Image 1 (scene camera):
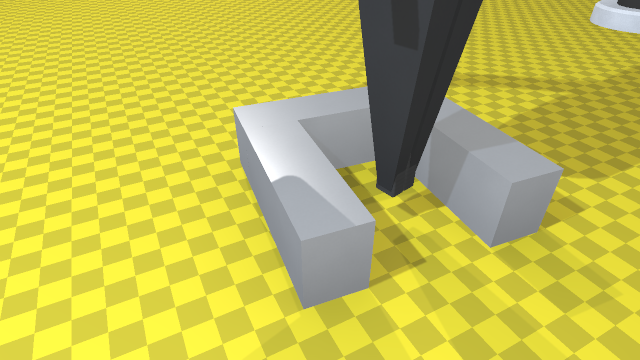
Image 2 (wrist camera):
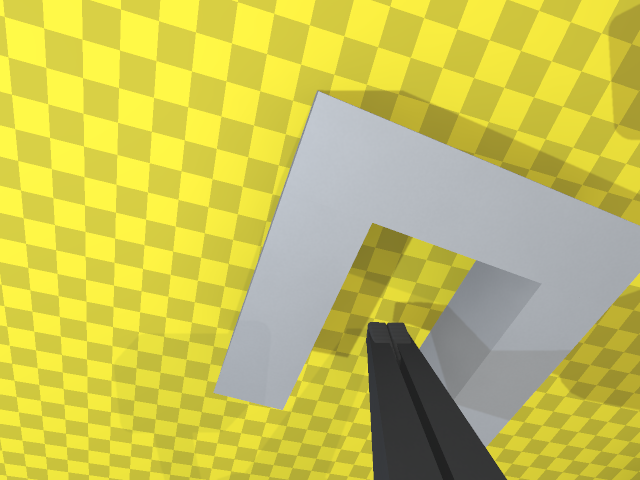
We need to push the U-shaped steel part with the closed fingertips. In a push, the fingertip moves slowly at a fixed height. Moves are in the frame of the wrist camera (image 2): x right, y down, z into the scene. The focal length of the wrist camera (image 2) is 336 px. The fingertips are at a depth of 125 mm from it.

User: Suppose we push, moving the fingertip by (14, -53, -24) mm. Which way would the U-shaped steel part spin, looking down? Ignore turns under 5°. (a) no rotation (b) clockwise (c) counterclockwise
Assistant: a

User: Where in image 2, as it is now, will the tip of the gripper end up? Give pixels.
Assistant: (446, 177)
